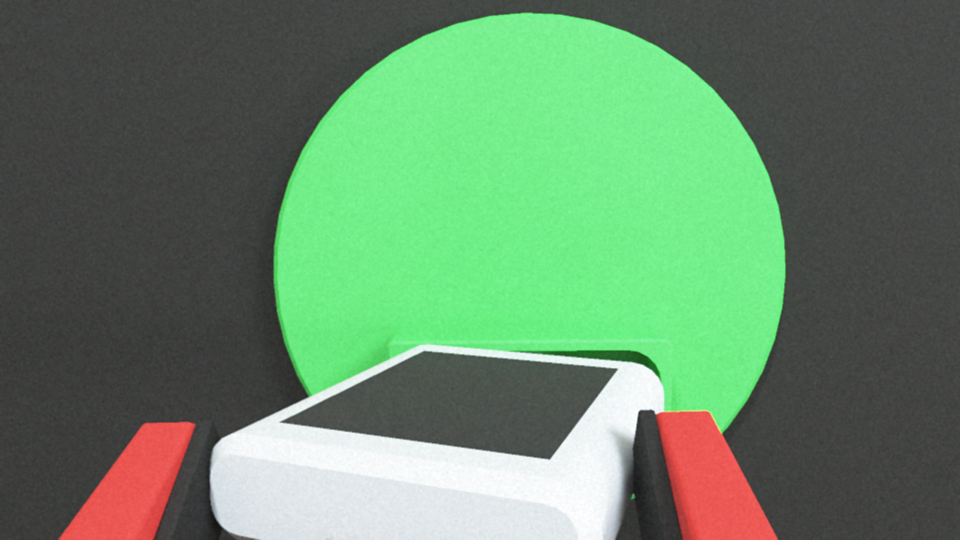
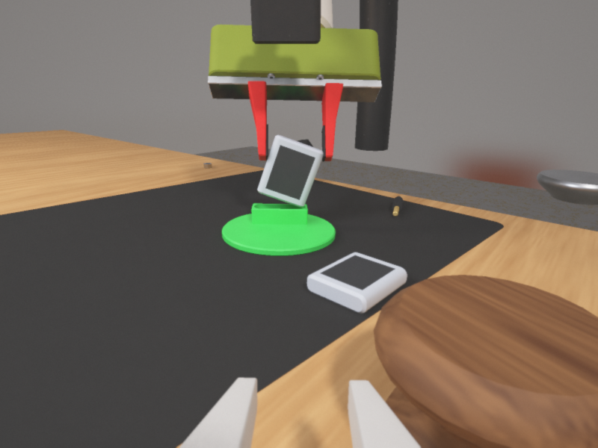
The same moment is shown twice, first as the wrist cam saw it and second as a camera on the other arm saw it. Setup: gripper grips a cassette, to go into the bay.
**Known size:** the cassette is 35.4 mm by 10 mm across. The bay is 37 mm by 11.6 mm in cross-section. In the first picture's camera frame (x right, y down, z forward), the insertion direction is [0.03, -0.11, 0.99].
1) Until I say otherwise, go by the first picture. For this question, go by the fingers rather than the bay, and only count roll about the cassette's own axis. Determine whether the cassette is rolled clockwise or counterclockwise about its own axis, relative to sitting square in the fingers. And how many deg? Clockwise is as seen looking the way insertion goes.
2° clockwise
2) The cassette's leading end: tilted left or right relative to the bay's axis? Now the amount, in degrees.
19° right
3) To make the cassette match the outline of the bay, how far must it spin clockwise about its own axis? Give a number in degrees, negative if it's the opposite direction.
-1
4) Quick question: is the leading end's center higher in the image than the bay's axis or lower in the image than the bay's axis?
higher
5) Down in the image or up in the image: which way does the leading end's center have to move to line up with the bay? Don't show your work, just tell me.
down
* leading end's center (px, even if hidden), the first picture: (527,388)
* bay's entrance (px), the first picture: (529,391)
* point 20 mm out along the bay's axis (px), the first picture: (535,438)
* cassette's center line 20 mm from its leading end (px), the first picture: (474,435)
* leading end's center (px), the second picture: (280,198)
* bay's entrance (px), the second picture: (279,206)
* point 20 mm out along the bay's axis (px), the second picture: (280,179)
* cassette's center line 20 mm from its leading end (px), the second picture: (289,172)
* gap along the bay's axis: 6.4 mm
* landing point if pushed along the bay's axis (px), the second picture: (280,207)
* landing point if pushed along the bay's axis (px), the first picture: (526,376)
